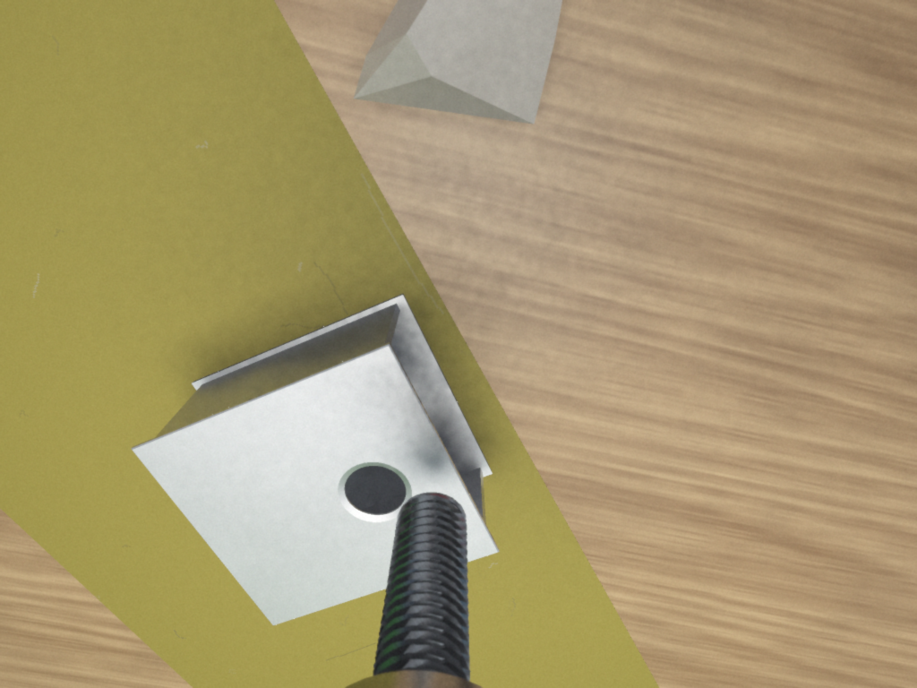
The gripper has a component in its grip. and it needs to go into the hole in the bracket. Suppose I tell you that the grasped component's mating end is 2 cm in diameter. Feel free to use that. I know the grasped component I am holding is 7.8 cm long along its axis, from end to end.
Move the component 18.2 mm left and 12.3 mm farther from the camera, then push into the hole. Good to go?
No. Tilt the component's tail end 3° farther from the camera, pivoting on its tip. Then make that move, and push it straight in.

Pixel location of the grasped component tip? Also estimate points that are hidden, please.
[432, 519]

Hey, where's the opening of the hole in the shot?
[375, 492]

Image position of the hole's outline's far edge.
[372, 516]

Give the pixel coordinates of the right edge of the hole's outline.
[405, 496]

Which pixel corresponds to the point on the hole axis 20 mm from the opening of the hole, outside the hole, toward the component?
[365, 537]

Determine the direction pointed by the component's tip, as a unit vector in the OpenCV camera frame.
[0.00, -0.35, 0.94]

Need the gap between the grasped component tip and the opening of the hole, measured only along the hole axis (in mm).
23.3 mm

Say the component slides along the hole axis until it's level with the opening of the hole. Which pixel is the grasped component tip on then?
[435, 469]
